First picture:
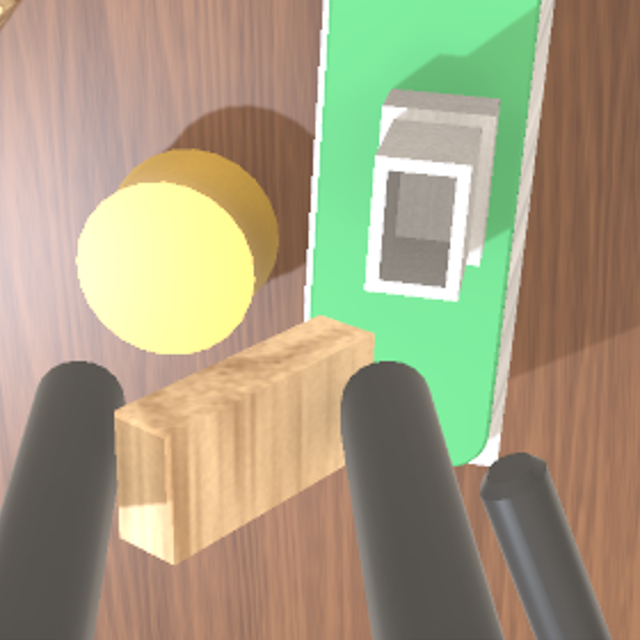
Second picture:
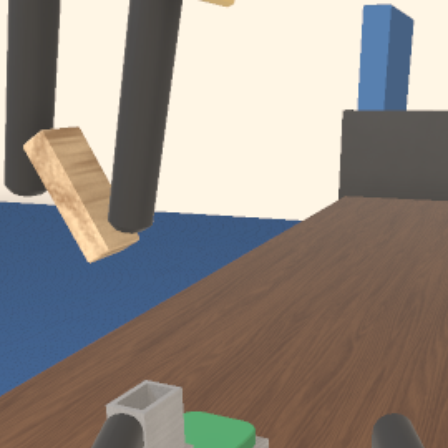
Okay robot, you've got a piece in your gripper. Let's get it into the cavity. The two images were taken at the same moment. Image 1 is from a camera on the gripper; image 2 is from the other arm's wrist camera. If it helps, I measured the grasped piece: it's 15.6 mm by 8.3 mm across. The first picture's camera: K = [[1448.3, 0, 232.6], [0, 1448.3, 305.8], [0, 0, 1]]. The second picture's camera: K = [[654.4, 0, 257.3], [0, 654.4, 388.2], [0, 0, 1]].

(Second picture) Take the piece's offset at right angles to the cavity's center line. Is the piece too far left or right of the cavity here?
left

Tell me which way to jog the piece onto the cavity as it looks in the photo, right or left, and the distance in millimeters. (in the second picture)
Right, 5.0 millimeters

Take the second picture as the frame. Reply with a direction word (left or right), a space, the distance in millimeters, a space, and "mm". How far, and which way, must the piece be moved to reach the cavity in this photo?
right 5.0 mm

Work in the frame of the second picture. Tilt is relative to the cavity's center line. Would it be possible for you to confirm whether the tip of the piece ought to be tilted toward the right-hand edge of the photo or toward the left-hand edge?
It ought to be tilted toward the left-hand edge.

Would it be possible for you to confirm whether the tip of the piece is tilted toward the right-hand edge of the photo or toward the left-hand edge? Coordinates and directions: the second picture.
It is tilted toward the right-hand edge.

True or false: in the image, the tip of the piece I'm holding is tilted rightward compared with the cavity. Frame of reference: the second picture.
True

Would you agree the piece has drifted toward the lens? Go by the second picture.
Yes

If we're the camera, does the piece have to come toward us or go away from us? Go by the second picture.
away from us

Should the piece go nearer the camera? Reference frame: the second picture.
No

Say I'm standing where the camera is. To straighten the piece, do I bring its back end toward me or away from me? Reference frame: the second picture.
Toward

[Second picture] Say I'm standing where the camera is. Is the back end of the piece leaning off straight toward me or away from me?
Away
